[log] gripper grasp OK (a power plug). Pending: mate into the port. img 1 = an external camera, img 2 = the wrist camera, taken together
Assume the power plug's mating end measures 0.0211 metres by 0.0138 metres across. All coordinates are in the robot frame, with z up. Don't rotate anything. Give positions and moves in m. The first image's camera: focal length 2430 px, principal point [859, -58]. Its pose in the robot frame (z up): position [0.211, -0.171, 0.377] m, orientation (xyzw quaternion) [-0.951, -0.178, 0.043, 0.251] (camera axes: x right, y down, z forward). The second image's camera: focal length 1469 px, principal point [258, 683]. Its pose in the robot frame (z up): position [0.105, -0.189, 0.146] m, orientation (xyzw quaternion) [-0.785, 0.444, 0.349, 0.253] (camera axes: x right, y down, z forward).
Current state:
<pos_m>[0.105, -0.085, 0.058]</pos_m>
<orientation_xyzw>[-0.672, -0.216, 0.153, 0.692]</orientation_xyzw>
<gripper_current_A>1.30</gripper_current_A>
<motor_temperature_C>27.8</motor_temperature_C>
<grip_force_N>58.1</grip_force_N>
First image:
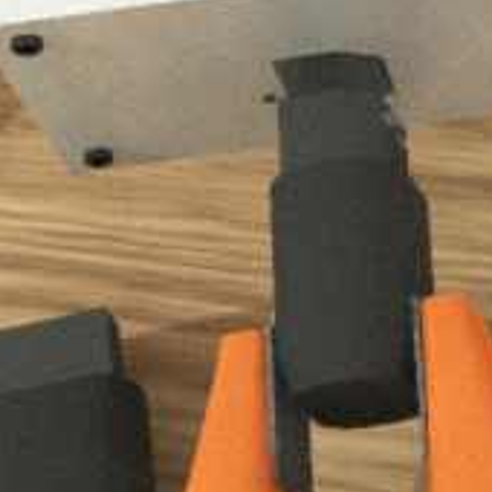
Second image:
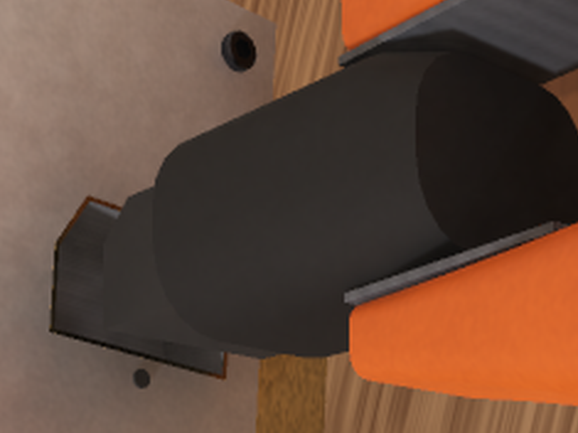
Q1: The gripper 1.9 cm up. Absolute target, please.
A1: [0.105, -0.085, 0.077]
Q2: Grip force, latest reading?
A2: 58.1 N
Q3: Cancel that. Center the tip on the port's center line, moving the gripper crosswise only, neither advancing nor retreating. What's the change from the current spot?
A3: [0.000, 0.000, 0.002]
